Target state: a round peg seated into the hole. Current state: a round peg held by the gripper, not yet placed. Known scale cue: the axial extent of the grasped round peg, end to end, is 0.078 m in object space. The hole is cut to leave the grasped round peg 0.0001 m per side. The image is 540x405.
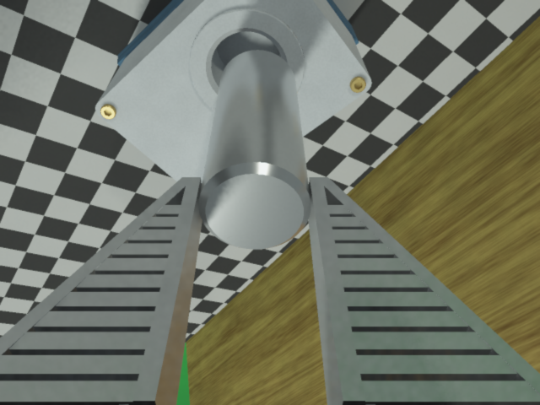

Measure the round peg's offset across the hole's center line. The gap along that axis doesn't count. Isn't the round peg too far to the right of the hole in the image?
Yes
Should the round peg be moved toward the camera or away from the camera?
toward the camera
